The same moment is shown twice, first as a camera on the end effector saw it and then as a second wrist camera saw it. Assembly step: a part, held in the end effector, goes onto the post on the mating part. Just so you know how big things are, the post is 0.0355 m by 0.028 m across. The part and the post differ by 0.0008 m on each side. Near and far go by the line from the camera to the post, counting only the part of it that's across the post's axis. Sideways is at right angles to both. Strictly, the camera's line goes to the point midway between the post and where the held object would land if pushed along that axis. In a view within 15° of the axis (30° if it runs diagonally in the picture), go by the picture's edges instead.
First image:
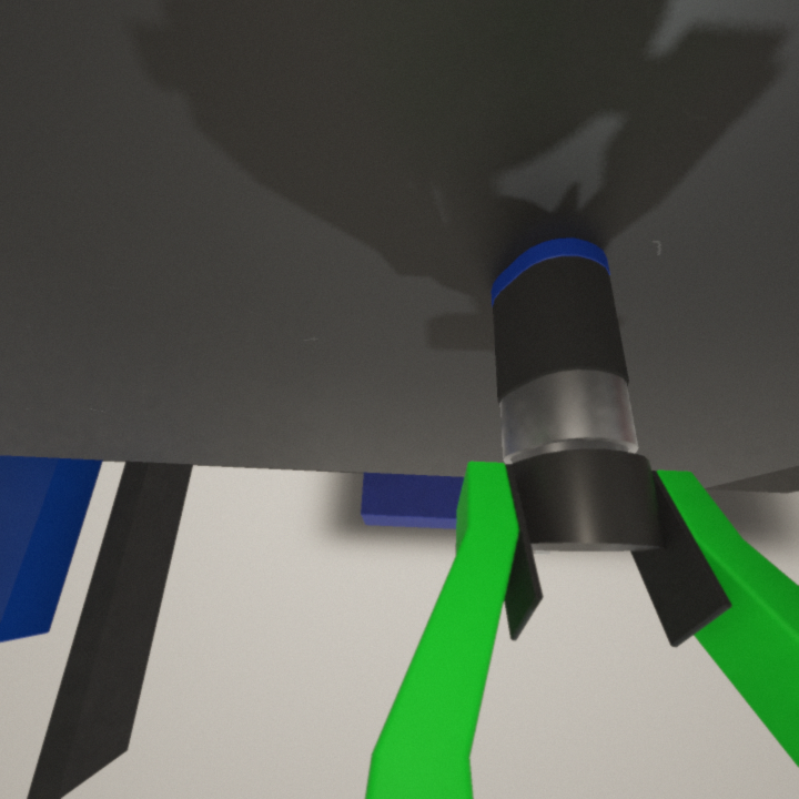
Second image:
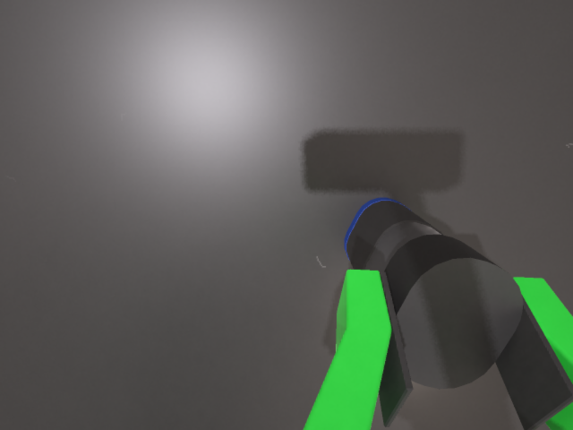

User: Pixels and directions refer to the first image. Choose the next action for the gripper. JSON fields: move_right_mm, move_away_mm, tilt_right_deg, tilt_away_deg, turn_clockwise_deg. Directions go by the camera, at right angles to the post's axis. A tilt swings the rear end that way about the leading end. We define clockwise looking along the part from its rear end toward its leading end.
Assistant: {"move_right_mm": 0.1, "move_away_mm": 0.0, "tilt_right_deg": 0, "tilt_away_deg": 0, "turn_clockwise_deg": 2}
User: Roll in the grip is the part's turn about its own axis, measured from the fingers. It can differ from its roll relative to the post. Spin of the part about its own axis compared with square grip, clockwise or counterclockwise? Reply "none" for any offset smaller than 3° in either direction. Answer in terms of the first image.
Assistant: Clockwise
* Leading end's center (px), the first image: [567, 468]
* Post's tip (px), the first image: [565, 456]
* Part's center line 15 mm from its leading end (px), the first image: [573, 525]
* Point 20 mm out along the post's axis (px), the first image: [574, 532]
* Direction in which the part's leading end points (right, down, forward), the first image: [0.04, -0.93, 0.38]
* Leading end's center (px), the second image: [425, 292]
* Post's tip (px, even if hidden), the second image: [422, 287]
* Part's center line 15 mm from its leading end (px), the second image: [445, 316]
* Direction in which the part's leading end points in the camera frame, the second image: [0.00, -0.25, 0.97]
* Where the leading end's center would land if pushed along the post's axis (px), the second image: [422, 287]
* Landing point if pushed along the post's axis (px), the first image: [565, 456]
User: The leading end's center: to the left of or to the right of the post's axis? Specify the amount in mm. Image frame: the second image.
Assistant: 0.1 mm right
